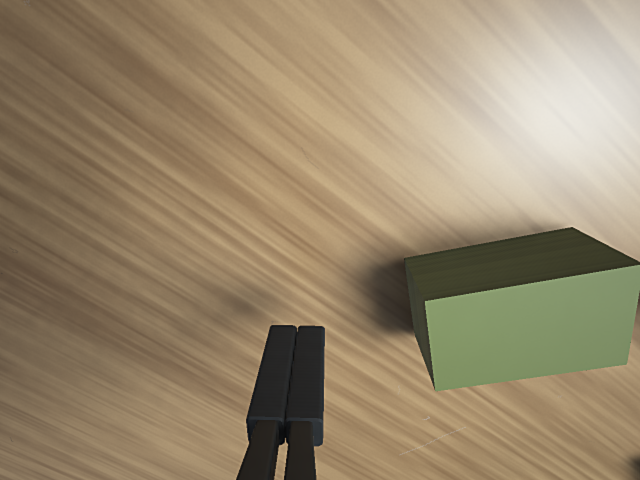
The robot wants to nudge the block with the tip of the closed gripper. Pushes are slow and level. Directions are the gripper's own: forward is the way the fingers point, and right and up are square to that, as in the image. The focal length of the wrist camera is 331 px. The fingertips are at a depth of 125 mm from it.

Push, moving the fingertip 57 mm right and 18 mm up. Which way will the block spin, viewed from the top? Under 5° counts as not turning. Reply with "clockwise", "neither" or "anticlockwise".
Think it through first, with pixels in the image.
The push goes from (297, 336) to (456, 298).
In the image, it goes mostly right.
The center of mass is at (505, 306). Projected to the push's height, it's at (518, 321).
The push's line passes above the center of mass.
Pushing right, above the center of mass, turns it clockwise.
Answer: clockwise

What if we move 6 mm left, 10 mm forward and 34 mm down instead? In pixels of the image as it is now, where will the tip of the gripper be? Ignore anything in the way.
(287, 382)

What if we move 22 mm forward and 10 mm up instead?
(301, 284)
